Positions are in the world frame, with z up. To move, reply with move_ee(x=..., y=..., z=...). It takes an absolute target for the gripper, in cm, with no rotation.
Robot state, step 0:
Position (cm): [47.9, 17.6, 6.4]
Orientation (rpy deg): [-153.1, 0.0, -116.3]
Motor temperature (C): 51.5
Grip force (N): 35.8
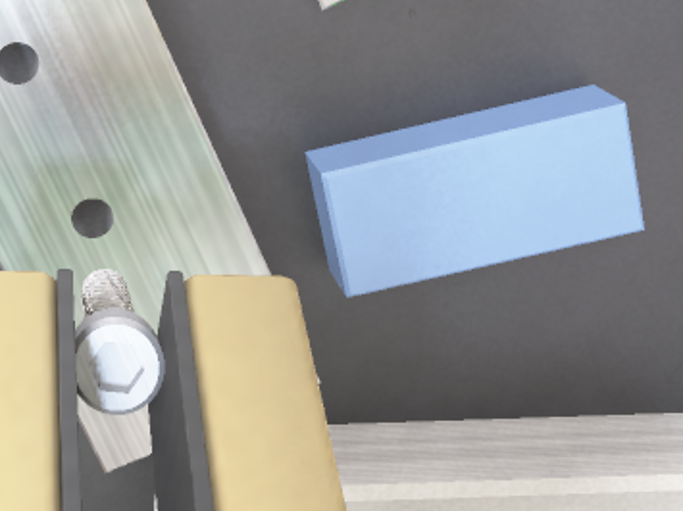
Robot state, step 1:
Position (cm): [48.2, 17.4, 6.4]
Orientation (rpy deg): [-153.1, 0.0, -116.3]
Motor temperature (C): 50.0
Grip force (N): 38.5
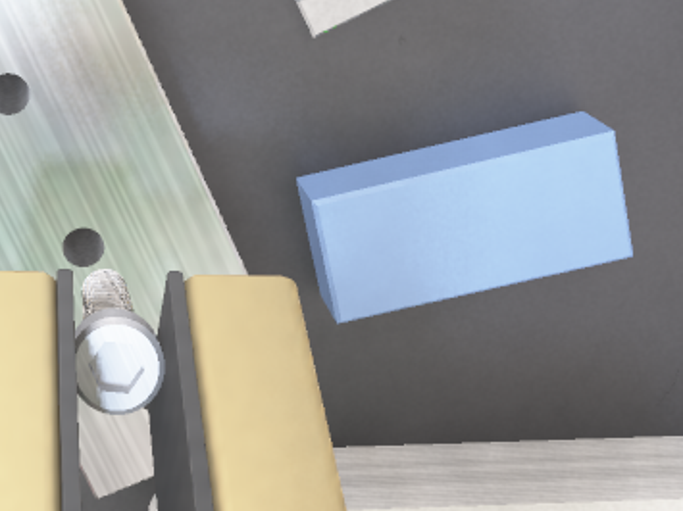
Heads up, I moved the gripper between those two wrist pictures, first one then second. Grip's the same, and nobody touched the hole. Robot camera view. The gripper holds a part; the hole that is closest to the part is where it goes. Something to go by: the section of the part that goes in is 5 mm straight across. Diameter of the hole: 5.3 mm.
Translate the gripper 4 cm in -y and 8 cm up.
move_ee(x=48.2, y=13.4, z=14.4)
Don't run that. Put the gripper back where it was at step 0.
move_ee(x=47.9, y=17.6, z=6.4)
